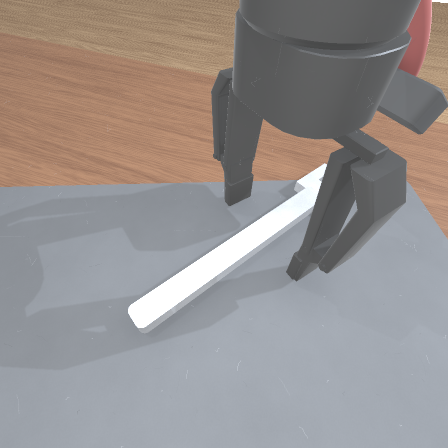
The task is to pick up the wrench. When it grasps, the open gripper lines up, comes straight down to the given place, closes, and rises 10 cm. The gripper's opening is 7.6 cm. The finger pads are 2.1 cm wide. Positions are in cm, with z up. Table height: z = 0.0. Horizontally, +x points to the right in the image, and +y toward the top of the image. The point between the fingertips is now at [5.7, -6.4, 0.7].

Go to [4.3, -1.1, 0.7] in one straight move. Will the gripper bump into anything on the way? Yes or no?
Yes
